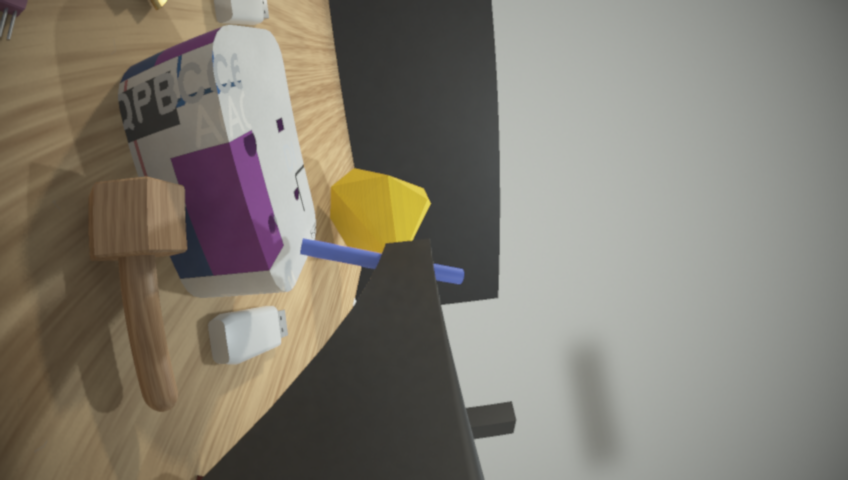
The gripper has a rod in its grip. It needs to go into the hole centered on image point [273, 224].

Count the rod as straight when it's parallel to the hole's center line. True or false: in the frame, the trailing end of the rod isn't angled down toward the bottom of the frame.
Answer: False
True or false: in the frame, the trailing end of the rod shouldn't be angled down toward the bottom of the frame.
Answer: True
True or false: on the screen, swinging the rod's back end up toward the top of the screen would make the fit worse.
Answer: False
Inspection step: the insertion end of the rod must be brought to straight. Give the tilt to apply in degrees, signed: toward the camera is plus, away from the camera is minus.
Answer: -17°
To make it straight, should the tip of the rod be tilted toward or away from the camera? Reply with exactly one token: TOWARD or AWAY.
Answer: AWAY
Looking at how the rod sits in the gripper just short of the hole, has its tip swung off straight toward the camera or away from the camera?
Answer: Its tip has swung 17° toward the camera.
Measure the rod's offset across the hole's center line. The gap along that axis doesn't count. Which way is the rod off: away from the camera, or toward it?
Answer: away
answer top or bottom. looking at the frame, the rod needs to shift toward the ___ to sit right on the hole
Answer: top
